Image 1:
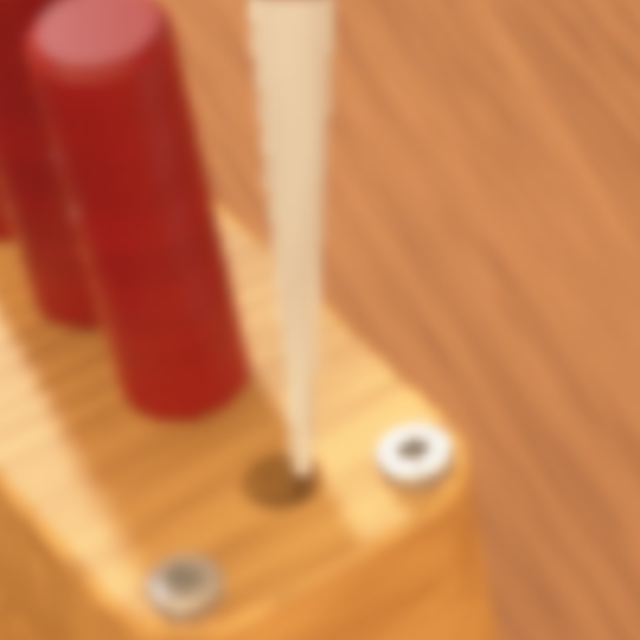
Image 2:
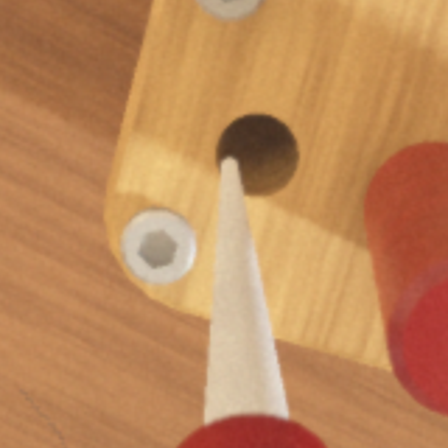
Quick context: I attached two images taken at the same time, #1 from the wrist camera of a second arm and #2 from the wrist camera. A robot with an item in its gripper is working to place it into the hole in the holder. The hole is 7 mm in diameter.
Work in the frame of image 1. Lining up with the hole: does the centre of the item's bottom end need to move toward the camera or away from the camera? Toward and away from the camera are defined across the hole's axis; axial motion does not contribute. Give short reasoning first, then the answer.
Image 1: tip at (302, 470), hole at (282, 480)
Image 2: tip at (229, 165), hole at (257, 155)
Let g be the gap along the axis, d the offset away from image 1's camera, and s the offset to the right in image 1
s ≈ 1.8 mm
In image 1 it looks 0.4 mm out along the axis: 0.73 g + 0.68 d = 0.4
In image 2 it looks -2.3 mm across the axis (right is positive): 0.79 d - 0.62 s = -2.3
Solving: g = 1.9 mm, d = -1.5 mm
So: away
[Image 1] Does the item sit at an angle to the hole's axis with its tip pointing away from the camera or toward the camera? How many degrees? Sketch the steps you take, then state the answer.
Tip at (302, 470)
30 mm back along its center line: (294, 132)
If it were straight, that would be at (238, 184)
The difference has a component of 50.4 px away from the camera
At about 8.26 px/mm, that's 50.4 / 8.26 = 6.1 mm
Its back end leans asin(6.1 / 30) = 12° that way, so its tip points toward the camera
So: toward, 12°
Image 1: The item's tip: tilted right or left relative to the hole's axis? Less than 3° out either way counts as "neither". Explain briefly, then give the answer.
Tip at (302, 470)
30 mm back along its center line: (294, 132)
If it were straight, that would be at (238, 184)
The difference has a component of 66.9 px right
At about 13.12 px/mm, that's 66.9 / 13.12 = 5.1 mm
Its back end leans asin(5.1 / 30) = 10° that way, so its tip points left
So: left
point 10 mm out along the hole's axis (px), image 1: (262, 391)
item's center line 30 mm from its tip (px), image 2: (242, 367)
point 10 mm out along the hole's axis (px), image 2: (256, 183)
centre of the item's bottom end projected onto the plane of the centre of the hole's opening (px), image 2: (229, 160)
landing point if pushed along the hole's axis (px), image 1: (306, 488)
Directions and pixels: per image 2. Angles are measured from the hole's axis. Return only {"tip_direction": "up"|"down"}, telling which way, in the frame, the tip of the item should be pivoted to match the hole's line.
{"tip_direction": "down"}
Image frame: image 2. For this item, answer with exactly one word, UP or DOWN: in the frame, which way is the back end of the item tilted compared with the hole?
DOWN
